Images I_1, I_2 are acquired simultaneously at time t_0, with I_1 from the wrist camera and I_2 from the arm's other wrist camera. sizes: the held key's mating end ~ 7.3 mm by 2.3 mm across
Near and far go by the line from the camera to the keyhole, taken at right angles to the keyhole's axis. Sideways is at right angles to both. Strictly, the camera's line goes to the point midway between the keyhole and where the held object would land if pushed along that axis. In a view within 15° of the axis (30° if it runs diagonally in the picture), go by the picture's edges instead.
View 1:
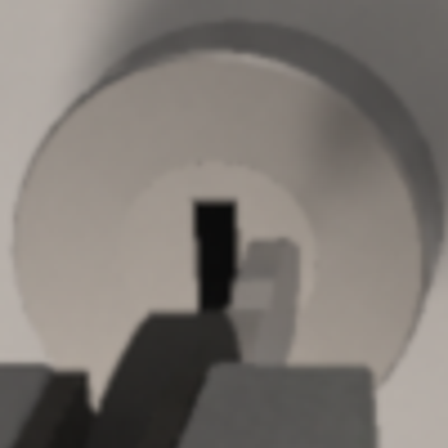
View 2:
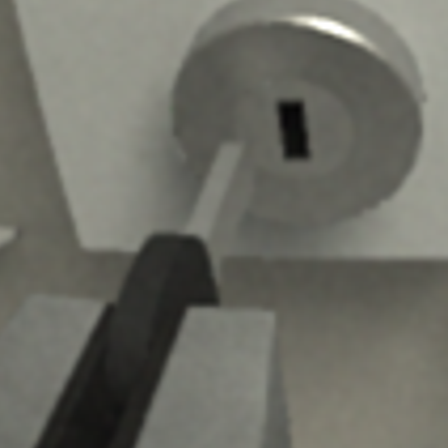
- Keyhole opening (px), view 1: x=217, y=257
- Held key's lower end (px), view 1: x=281, y=264
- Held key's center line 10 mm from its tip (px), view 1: x=249, y=341
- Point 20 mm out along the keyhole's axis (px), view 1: x=113, y=422
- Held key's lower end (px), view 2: x=244, y=153
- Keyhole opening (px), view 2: x=293, y=130
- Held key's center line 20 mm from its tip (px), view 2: x=195, y=283
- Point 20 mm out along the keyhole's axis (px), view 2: x=265, y=257
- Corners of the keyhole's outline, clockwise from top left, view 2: x=276, y=99, x=304, y=99, x=310, y=159, x=284, y=159
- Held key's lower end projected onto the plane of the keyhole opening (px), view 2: x=249, y=137
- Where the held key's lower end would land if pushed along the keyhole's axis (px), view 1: x=292, y=243

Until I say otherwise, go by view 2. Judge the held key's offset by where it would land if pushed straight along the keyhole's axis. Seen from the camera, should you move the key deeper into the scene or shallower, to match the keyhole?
Shallower

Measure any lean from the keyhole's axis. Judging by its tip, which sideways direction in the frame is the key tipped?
Right

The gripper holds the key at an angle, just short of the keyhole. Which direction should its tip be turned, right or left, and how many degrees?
Left, 3 degrees

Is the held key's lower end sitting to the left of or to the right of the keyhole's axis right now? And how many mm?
Left, 4.5 mm

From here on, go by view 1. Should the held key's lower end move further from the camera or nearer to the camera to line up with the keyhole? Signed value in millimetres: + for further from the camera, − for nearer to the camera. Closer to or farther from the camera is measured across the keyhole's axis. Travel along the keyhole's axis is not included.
3.5

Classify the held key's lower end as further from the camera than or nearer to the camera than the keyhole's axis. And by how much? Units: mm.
Nearer, 3.5 mm

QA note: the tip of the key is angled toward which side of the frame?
Left
